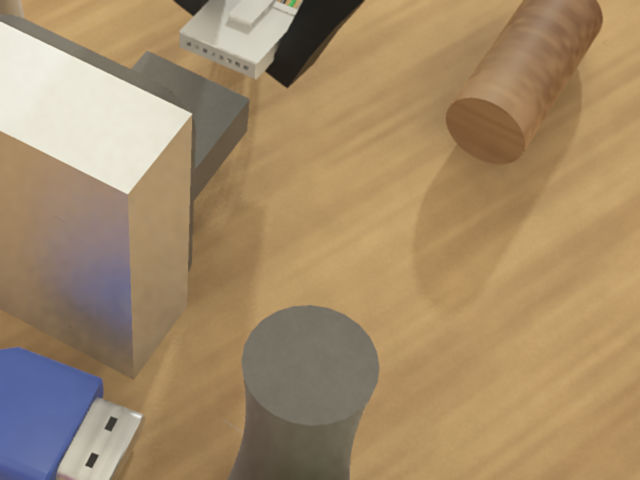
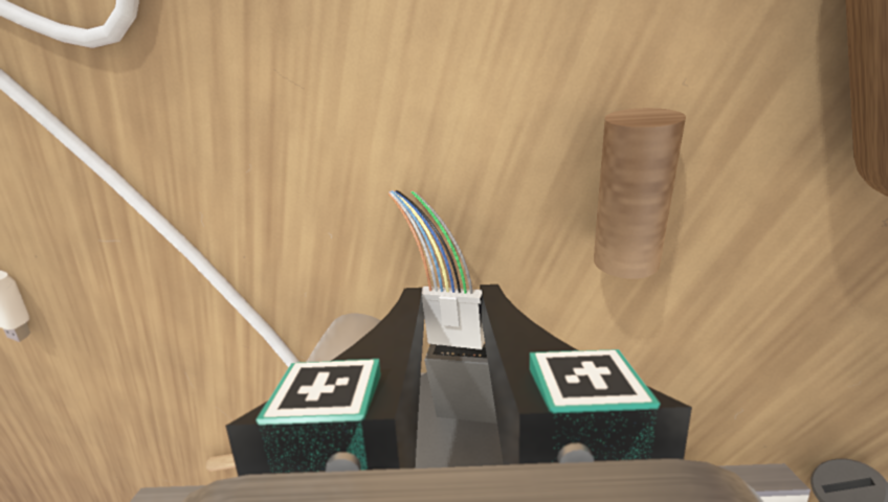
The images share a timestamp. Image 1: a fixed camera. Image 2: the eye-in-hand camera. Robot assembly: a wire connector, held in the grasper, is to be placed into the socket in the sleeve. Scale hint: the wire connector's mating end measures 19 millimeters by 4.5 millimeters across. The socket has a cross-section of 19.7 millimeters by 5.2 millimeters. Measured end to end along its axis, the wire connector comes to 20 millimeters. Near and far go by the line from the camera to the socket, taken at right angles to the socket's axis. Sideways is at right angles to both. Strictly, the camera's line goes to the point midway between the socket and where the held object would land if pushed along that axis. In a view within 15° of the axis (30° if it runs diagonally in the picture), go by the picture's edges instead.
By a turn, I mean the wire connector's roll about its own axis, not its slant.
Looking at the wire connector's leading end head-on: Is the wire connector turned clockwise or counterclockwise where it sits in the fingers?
counterclockwise

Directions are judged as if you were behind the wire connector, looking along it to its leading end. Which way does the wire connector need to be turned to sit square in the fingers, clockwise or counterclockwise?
counterclockwise

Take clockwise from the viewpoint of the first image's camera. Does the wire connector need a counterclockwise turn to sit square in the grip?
no
